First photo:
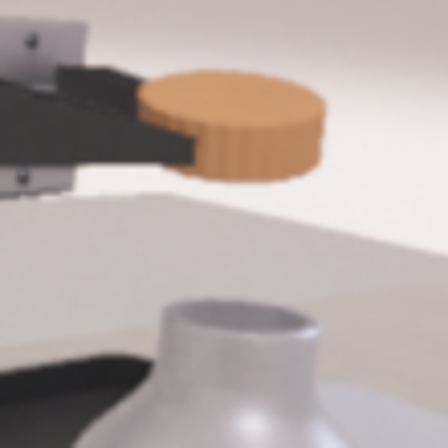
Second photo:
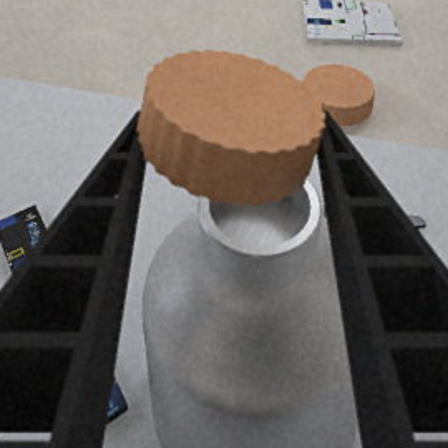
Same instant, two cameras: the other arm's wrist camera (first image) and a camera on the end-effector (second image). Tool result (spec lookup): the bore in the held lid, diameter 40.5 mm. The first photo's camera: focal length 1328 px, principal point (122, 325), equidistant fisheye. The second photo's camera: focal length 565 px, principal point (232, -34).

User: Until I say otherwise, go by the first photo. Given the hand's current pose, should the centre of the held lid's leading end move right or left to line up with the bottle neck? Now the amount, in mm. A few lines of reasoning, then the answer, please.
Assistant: Lower end at (229, 151), bottle neck at (241, 315)
Gap along the axis ≈ 37.6 mm
Pushed straight on, it lands at (216, 299)
Its miss has a component of 26.2 px left
Scale that way ≈ 4.04 px/mm
Offset = 26.2 / 4.04 = 6.5 mm
Answer: 6.5 mm right
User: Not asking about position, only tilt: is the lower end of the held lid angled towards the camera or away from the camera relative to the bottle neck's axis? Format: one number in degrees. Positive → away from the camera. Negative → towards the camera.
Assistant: 14
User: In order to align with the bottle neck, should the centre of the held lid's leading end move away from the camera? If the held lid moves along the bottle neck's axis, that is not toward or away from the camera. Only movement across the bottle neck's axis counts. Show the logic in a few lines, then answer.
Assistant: The first photo: lower end at (229, 151), bottle neck at (241, 315)
The second photo: lower end at (224, 141), bottle neck at (259, 202)
Let g be the gap along the axis, d the offset away from the first photo's camera, and s the offset to the right in the first photo
s ≈ -6.5 mm
In the first photo it looks 40.3 mm out along the axis: 0.98 g + 0.22 d = 40.3
In the second photo it looks -9.5 mm across the axis (right is positive): -0.81 d - 0.59 s = -9.5
Solving: g = 37.4 mm, d = 16.5 mm
Answer: No
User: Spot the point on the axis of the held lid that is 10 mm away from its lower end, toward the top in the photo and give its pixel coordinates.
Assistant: (232, 113)
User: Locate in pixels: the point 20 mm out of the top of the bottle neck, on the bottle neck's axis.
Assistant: (248, 234)
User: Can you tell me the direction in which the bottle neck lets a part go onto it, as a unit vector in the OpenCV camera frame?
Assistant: [-0.08, 0.97, 0.23]
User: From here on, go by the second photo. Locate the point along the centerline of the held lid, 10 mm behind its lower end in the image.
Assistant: (232, 109)
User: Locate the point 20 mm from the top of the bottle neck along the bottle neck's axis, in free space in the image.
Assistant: (260, 153)
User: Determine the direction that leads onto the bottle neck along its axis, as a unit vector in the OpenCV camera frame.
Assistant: [0.00, 0.91, 0.42]
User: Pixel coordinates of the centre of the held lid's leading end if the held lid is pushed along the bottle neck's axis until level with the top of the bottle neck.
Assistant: (225, 241)
